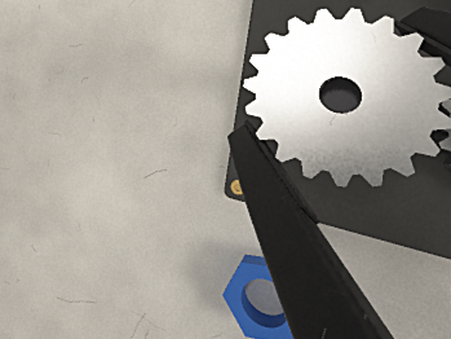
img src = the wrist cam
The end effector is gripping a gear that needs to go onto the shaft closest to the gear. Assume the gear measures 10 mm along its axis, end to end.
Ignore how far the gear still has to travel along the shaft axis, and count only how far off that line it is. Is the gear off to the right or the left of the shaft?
It's off to the left.

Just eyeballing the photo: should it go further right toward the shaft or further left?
It should go further right.

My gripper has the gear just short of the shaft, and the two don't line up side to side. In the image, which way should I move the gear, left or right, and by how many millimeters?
Right, 0.8 mm

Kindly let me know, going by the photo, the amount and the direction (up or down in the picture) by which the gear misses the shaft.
Down, 0.8 mm

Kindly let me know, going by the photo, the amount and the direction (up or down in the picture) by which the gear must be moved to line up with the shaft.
Up, 0.8 mm
